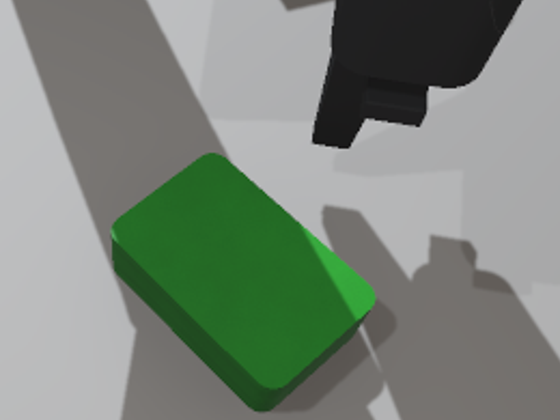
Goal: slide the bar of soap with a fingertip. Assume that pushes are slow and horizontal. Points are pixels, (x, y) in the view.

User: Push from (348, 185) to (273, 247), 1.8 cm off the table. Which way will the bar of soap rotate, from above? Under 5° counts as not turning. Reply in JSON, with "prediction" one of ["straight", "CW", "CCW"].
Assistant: {"prediction": "straight"}
